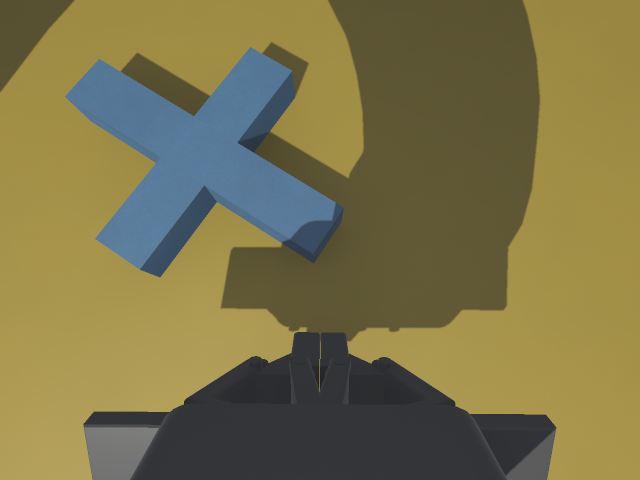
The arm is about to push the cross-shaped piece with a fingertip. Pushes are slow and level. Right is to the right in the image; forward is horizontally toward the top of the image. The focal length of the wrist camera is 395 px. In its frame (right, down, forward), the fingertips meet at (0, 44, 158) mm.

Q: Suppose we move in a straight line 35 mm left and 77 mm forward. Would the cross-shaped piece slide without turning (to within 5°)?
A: No.
